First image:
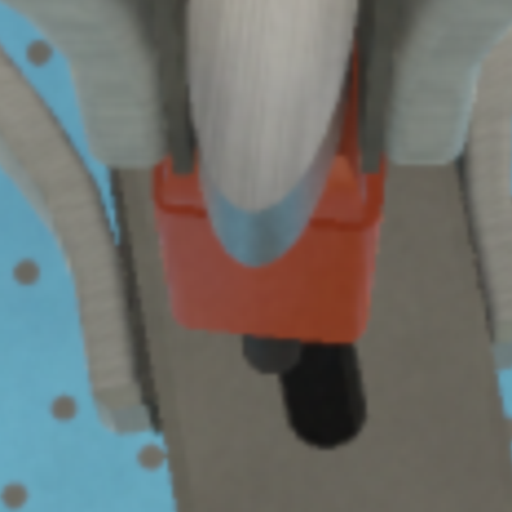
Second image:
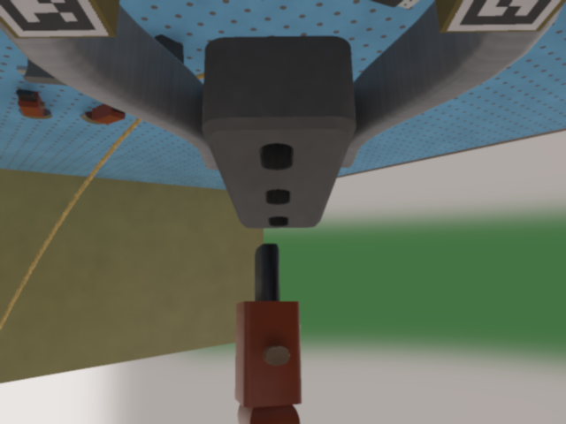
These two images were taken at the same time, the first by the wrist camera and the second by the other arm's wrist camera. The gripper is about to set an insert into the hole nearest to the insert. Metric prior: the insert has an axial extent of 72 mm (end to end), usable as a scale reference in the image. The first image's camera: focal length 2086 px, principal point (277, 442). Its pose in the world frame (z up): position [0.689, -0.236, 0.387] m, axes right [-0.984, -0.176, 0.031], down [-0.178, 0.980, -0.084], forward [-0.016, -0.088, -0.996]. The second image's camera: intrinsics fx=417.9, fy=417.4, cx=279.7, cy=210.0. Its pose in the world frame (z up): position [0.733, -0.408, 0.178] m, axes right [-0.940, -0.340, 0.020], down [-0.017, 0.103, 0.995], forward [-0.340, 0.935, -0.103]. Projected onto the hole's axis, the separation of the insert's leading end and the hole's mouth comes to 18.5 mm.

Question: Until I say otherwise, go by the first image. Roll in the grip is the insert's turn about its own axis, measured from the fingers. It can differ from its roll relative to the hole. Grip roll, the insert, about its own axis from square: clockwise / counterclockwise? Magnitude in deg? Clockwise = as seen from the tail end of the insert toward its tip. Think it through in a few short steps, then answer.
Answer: Across its tip, its midline runs from (251, 300) to (303, 305)
Square in the fingers, that would run from (251, 302) to (303, 302)
So it's rolled about 6° clockwise
=> Clockwise, 6°
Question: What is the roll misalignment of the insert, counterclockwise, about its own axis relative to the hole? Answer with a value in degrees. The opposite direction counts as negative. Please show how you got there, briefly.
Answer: Across its tip, its midline runs from (251, 300) to (303, 305)
Matched to the hole, that would run from (251, 306) to (302, 298)
So it's rolled about 16° clockwise
=> -16
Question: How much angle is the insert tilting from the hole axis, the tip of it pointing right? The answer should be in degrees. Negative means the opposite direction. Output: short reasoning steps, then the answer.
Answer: Tip at (277, 302)
50 mm back along its center line: (275, 108)
If it were straight, that would be at (275, 108)
The difference has a component of 0.0 px left
At about 12.67 px/mm, that's 0.0 / 12.67 = 0.0 mm
Its tail end leans asin(0.0 / 50) = 0° that way
=> 0
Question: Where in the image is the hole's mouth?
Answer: (317, 364)
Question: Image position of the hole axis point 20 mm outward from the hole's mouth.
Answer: (321, 309)
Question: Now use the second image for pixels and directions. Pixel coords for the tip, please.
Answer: (266, 246)
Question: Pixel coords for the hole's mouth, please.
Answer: (277, 197)
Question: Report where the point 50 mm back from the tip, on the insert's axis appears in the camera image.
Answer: (267, 402)
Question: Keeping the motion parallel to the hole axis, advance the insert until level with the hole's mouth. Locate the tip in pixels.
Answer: (266, 196)
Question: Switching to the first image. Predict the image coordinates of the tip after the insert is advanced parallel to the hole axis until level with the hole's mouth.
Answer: (277, 353)
